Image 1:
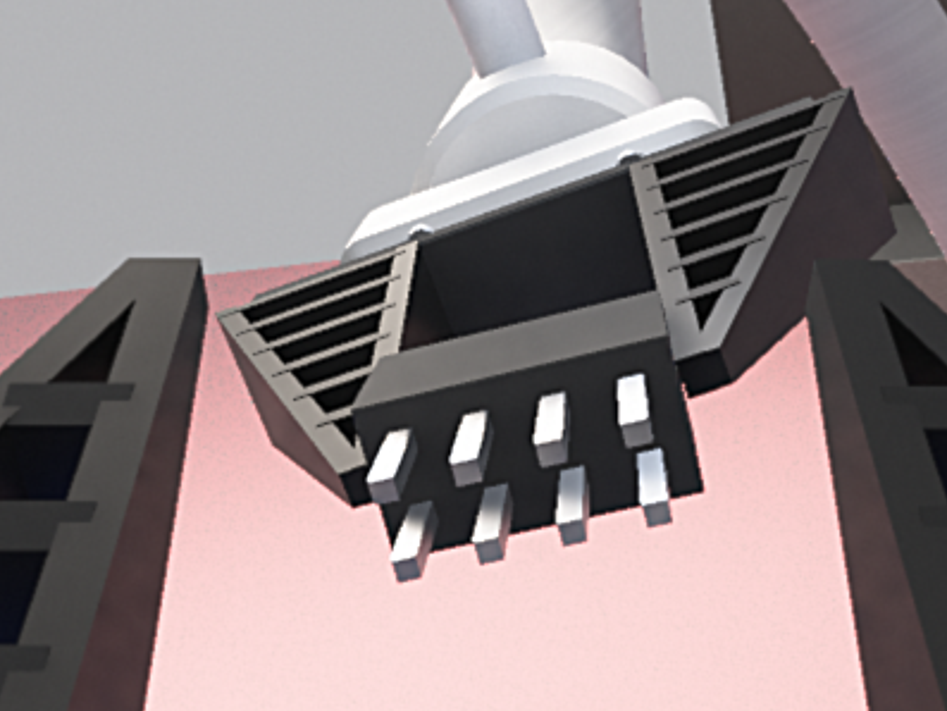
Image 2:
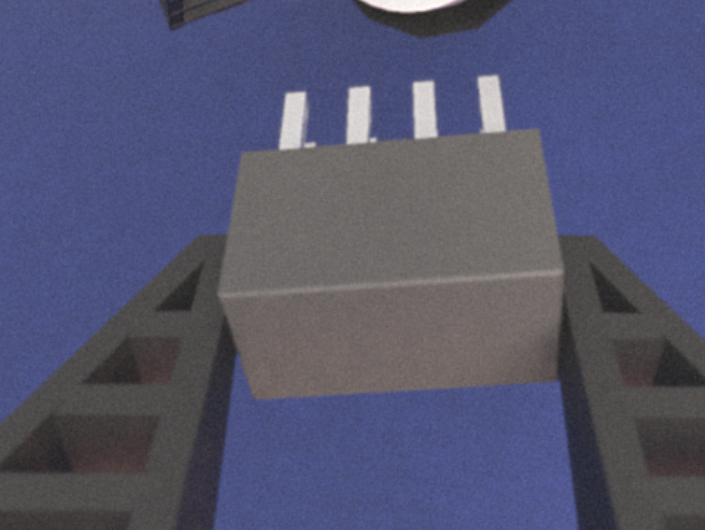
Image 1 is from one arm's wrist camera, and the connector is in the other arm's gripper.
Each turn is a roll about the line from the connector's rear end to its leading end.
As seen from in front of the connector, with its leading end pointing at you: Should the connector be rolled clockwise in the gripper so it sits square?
No

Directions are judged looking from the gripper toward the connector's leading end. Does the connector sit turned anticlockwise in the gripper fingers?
Yes

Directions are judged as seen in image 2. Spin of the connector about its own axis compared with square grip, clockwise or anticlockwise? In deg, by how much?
Anticlockwise, 5.6 deg

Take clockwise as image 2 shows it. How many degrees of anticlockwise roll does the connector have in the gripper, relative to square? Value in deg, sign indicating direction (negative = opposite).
5.6
